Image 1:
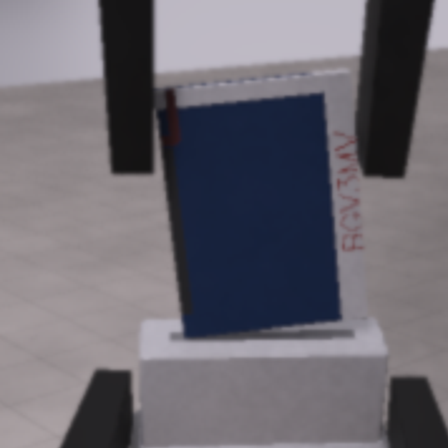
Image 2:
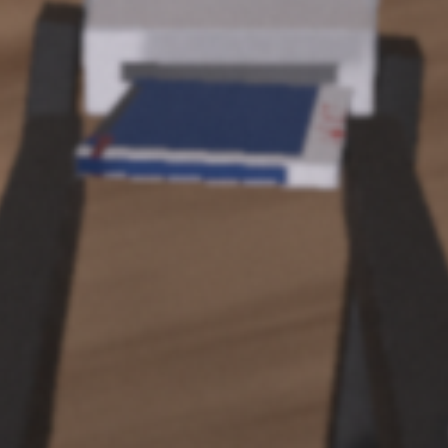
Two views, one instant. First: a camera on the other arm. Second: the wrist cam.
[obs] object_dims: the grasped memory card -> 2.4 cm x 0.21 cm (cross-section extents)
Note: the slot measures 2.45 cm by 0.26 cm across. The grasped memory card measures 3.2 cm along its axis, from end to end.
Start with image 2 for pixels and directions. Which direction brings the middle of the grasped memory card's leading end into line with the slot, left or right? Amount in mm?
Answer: Left, 2 mm

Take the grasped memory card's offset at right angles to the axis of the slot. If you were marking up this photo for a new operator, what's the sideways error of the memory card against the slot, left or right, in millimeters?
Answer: Right, 2 mm

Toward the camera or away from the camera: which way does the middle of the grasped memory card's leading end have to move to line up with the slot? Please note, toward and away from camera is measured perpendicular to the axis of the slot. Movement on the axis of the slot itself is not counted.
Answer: Toward

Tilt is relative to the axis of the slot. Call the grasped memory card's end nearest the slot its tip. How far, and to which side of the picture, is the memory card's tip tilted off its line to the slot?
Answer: 6.3° to the right

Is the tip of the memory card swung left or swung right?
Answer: It's swung right.

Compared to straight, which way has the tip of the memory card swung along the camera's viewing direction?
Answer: Away from the camera

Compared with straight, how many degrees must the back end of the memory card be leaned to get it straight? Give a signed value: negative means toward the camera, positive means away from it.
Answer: +8.8°

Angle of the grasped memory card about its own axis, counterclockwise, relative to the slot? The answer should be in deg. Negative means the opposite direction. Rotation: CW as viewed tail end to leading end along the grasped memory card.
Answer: 0.0

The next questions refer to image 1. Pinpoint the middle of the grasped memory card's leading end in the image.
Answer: (275, 326)

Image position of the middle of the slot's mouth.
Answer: (262, 335)

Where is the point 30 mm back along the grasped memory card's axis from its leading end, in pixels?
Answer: (253, 95)

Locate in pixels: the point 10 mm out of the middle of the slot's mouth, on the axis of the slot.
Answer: (265, 266)

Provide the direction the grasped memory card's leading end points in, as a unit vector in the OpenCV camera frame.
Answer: [0.09, 0.95, 0.30]

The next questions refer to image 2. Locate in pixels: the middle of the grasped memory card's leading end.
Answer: (243, 91)

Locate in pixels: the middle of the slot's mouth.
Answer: (229, 73)

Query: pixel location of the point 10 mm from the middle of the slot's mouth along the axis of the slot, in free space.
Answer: (228, 108)

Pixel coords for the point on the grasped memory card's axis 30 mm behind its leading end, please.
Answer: (208, 164)

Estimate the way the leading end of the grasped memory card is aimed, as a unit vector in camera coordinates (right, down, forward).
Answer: [0.10, -0.17, 0.98]

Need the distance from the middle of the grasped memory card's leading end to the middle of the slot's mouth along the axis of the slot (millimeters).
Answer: 2 mm

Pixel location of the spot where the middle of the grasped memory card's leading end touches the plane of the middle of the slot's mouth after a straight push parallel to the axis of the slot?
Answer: (243, 84)

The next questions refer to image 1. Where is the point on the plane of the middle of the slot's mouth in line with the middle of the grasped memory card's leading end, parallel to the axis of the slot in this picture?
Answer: (275, 339)

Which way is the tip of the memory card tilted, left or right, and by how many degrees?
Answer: Right, 7.2 degrees

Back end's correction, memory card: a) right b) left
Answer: a
